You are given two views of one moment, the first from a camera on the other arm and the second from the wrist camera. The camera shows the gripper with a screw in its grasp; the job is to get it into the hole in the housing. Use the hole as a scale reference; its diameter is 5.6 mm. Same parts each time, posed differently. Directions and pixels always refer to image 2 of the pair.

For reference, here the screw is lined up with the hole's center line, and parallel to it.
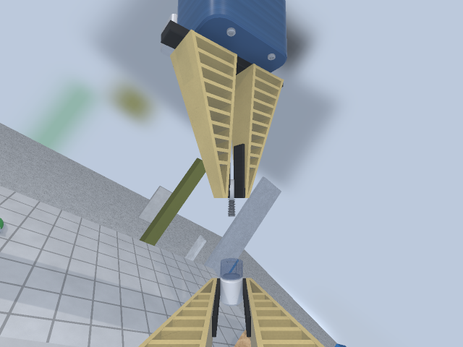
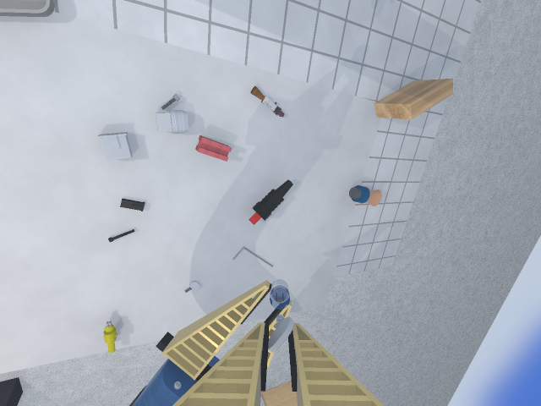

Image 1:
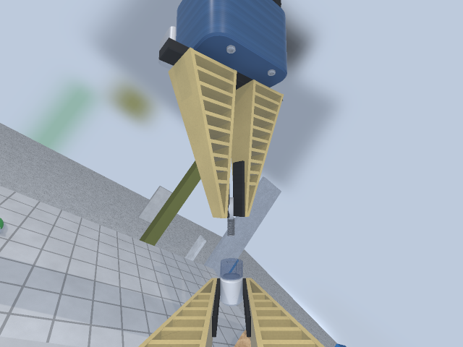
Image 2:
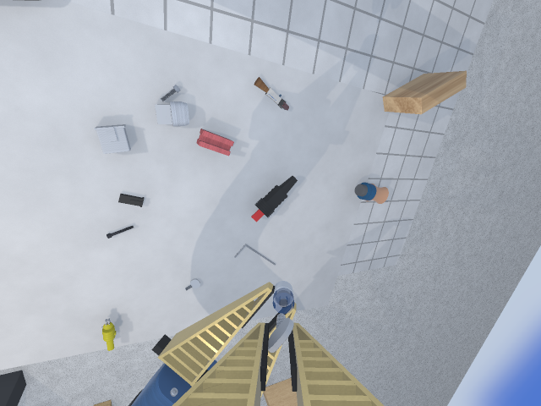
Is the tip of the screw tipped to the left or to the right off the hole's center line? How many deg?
right, 2 deg
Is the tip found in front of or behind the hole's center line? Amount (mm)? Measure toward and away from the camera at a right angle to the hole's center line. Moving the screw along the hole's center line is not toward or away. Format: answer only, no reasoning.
behind, 1 mm
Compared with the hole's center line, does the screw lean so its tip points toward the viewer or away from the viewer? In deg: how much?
toward, 3 deg
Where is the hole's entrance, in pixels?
[283, 303]
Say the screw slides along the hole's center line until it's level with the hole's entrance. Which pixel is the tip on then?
[281, 305]

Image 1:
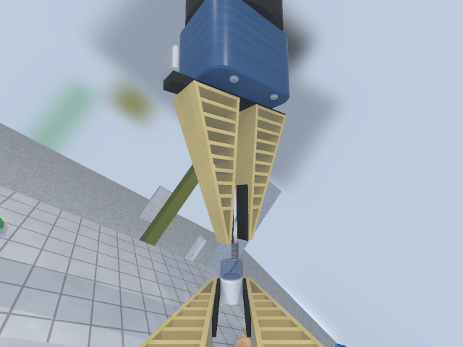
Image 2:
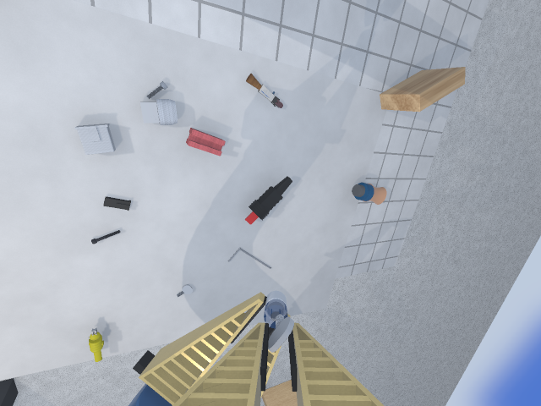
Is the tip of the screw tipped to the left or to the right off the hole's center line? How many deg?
0 deg
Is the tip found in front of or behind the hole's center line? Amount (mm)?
0 mm
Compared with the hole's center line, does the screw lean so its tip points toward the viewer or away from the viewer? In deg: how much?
0 deg
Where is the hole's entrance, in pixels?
[275, 316]
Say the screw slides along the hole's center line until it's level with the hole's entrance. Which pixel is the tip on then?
[280, 317]
